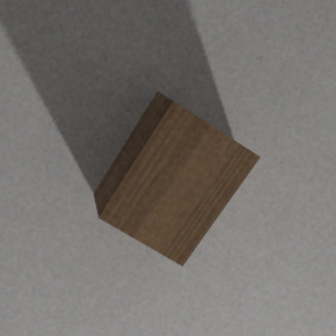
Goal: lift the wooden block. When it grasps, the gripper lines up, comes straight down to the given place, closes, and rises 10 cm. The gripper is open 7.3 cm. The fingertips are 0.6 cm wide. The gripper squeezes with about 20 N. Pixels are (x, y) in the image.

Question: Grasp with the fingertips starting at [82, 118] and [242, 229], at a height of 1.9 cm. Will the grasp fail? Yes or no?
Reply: No
